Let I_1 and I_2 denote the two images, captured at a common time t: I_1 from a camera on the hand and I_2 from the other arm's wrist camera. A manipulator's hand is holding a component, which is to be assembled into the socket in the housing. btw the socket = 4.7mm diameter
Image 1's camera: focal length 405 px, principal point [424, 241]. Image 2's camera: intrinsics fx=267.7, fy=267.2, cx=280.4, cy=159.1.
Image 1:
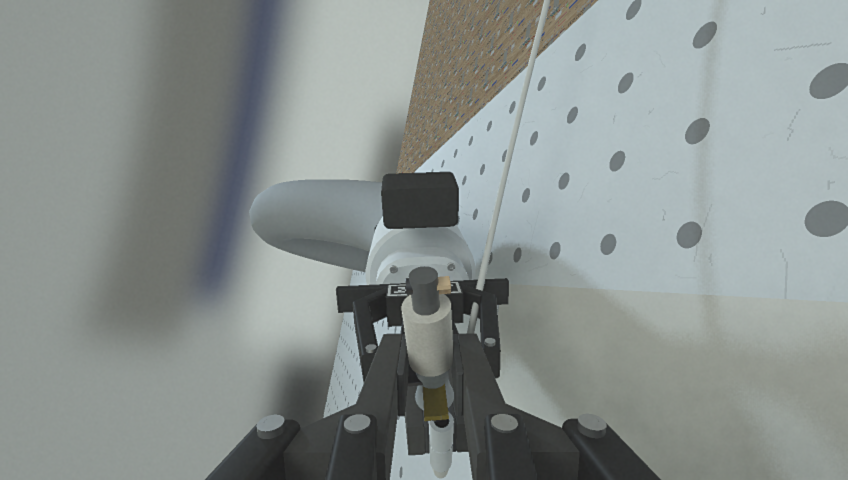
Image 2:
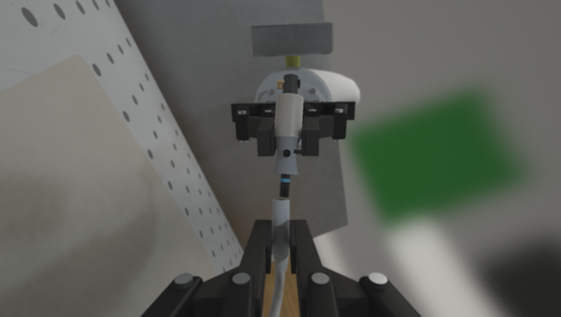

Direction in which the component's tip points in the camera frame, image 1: [0.07, 0.84, 0.54]
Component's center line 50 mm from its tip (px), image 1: [424, 288]

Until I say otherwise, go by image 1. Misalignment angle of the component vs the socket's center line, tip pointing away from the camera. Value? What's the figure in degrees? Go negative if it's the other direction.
-1

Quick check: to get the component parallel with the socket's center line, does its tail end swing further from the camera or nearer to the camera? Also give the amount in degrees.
Nearer, 1°
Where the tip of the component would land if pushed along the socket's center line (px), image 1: [436, 418]
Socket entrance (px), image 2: [280, 199]
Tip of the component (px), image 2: [284, 197]
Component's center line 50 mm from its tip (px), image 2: [290, 85]

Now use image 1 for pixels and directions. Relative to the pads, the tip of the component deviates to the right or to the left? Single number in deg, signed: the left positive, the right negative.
-3
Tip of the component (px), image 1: [436, 416]
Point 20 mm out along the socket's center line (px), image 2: [280, 154]
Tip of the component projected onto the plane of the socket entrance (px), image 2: [284, 199]
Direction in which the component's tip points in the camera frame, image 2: [-0.06, 1.00, -0.07]

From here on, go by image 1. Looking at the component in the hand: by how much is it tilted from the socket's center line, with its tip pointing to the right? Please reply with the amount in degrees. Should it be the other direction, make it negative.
4

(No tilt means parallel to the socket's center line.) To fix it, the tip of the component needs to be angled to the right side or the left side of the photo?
It needs to be angled to the left side.

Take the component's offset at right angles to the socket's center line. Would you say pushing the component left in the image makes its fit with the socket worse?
Yes

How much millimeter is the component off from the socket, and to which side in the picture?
1.5 mm to the left

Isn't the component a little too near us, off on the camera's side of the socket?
No

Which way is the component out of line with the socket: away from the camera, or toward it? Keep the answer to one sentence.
It is out of line away from the camera.
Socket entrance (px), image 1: [441, 420]
